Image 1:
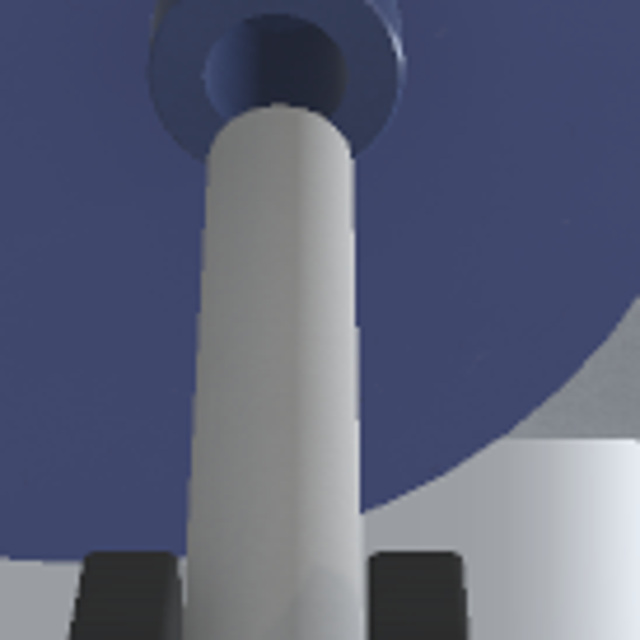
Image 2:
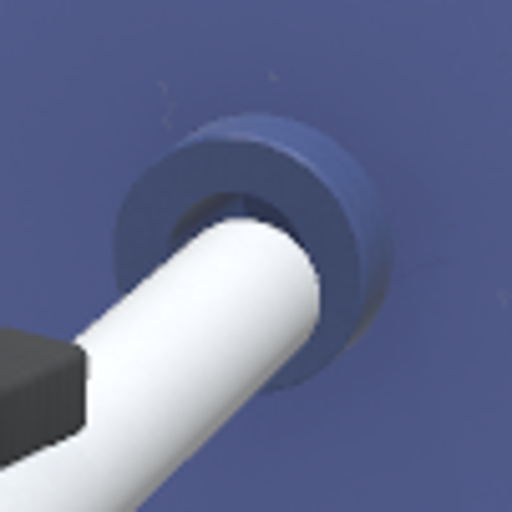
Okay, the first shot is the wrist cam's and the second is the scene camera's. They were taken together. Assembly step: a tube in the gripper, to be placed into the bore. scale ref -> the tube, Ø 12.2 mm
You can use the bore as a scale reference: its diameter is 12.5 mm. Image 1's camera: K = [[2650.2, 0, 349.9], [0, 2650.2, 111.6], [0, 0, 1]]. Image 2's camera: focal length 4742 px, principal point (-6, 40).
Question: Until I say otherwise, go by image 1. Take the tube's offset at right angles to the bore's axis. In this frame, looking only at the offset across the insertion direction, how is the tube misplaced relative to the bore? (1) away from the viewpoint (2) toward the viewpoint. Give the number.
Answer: 1

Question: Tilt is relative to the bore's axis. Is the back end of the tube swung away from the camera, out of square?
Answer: Yes

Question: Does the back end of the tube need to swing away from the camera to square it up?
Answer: No
